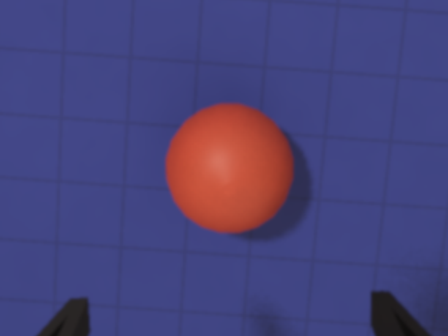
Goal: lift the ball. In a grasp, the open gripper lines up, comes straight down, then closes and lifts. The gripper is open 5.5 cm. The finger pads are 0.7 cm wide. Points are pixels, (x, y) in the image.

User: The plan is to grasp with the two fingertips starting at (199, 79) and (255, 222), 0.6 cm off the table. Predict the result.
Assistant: It's held firmly, and lifts cleanly.
